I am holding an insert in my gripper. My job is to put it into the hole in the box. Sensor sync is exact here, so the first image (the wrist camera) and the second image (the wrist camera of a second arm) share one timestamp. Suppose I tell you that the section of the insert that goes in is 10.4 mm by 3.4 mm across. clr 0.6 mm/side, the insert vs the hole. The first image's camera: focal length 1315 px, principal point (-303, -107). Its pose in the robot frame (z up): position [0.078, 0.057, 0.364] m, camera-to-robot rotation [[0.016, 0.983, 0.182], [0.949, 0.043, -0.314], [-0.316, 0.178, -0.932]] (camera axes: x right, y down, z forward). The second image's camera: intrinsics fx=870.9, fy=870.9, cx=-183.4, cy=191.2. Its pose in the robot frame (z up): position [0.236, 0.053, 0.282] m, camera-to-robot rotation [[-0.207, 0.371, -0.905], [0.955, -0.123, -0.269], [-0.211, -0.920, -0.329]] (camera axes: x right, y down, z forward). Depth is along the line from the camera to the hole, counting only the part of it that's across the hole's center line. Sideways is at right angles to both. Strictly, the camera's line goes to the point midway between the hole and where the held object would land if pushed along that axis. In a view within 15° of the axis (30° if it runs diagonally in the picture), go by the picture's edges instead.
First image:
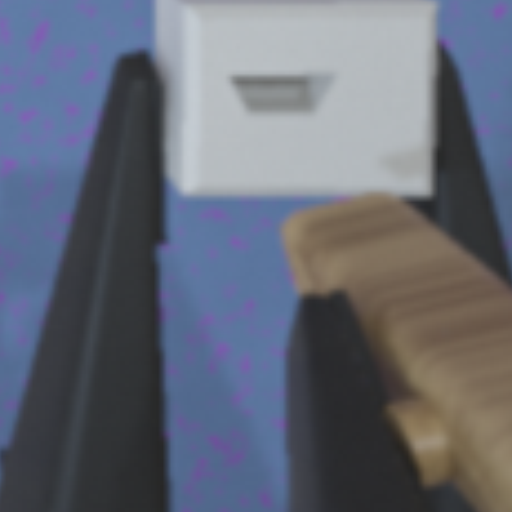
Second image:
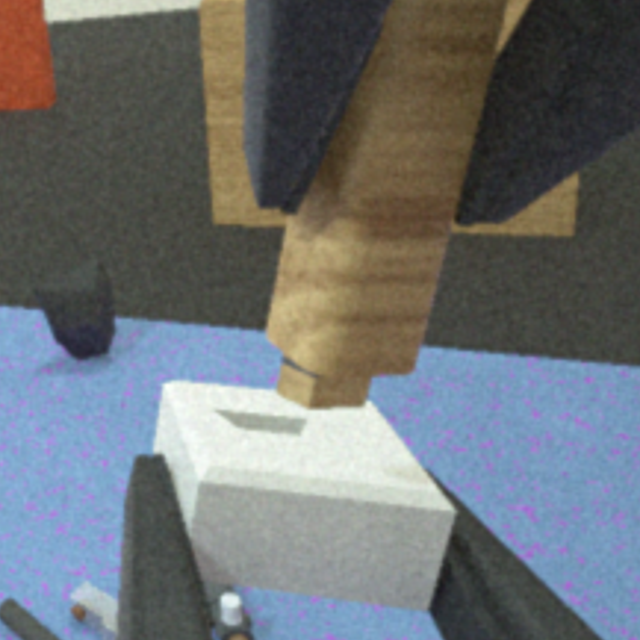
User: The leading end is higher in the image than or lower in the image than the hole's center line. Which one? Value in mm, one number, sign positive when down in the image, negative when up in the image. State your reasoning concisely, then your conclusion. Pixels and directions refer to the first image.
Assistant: Leading end at (328, 228), hole at (281, 93)
Gap along the axis ≈ 10.8 mm
Pushed straight in, it lands at (294, 194)
Its miss has a component of 100.7 px down in the image
Scale that way ≈ 8.33 px/mm
Offset = 100.7 / 8.33 = 12.1 mm
=> 12.1

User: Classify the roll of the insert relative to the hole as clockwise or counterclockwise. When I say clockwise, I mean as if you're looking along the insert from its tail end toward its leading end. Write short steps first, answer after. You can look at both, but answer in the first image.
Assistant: Across its leading end, its midline runs from (284, 239) to (372, 217)
Matched to the hole, that would run from (283, 227) to (374, 228)
So it's rolled about 16° counterclockwise
=> counterclockwise

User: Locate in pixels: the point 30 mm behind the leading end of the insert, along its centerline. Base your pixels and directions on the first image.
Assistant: (455, 353)

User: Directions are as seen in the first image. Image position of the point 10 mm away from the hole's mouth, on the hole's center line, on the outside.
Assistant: (312, 117)

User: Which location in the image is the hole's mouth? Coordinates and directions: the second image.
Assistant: (264, 422)

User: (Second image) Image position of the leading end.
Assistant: (326, 401)

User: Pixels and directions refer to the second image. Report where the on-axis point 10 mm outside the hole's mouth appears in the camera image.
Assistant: (277, 355)

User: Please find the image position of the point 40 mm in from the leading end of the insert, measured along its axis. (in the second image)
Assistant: (403, 54)

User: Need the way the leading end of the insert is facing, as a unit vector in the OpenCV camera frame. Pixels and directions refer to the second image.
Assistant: [-0.01, 0.95, 0.31]

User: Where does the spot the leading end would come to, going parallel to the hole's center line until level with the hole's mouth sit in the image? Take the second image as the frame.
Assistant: (309, 480)

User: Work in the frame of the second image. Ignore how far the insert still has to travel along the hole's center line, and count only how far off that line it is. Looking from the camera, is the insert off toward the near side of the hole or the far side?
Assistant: Near side

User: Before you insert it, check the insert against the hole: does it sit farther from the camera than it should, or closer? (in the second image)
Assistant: Closer
